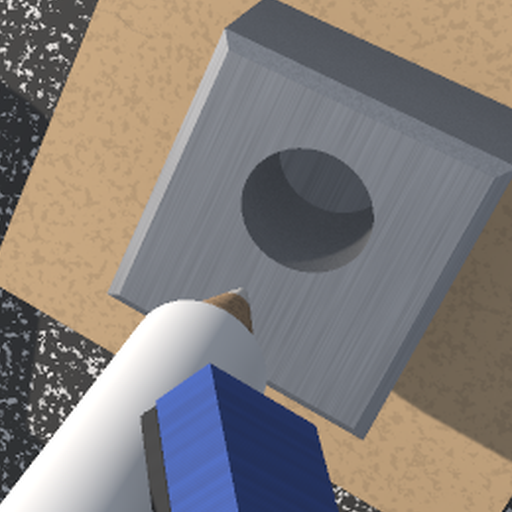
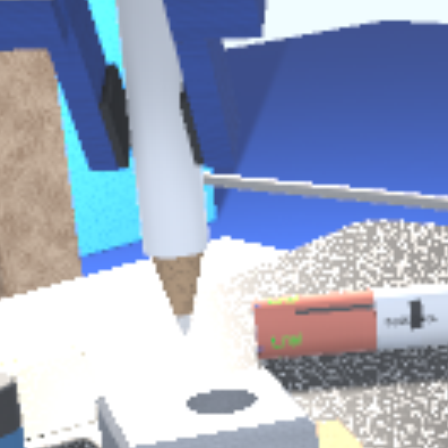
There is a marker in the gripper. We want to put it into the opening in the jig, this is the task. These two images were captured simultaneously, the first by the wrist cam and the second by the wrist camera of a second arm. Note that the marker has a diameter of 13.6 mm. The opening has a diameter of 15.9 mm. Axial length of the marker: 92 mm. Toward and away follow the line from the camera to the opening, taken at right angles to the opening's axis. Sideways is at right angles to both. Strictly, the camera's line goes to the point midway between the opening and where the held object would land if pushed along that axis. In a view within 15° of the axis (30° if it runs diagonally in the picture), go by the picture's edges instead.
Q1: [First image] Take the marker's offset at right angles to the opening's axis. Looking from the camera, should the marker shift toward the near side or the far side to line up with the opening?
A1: Near side
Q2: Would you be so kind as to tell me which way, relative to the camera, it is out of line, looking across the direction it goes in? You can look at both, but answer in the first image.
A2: Away from the camera
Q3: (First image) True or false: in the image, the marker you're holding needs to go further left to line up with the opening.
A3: False
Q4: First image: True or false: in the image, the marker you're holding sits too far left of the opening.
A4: True
